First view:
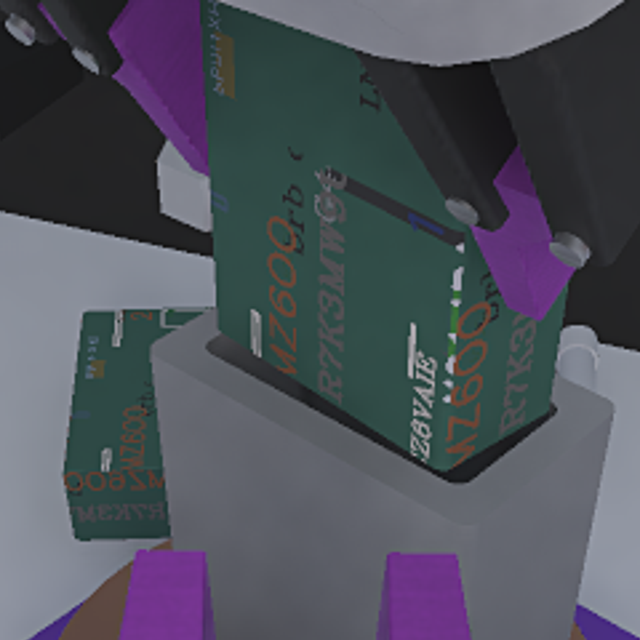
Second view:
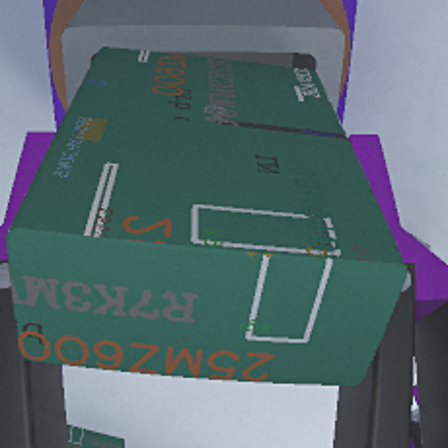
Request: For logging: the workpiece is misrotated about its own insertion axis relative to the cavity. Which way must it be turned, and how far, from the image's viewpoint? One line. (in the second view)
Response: counterclockwise 6 degrees

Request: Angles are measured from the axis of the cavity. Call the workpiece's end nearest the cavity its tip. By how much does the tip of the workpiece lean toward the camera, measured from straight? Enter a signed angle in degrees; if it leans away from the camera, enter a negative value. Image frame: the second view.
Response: -2°

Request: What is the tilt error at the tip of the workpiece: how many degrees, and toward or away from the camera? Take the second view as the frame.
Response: 2° away from the camera

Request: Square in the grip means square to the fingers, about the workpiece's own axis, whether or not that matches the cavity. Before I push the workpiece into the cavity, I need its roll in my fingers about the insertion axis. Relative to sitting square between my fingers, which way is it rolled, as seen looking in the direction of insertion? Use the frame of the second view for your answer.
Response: Clockwise

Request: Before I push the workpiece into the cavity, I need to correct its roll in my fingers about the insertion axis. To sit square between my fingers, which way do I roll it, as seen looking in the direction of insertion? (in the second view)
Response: Counterclockwise
